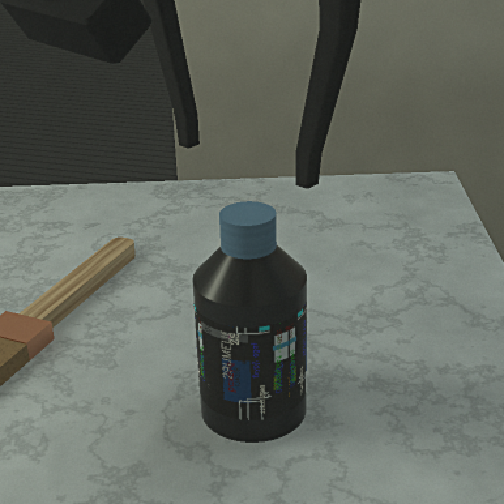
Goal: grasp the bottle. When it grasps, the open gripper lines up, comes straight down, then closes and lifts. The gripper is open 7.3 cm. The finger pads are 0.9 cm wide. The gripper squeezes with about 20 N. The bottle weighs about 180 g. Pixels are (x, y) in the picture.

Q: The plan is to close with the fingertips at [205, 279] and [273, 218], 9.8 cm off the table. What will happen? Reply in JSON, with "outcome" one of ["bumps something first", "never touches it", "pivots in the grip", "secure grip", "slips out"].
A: {"outcome": "secure grip"}
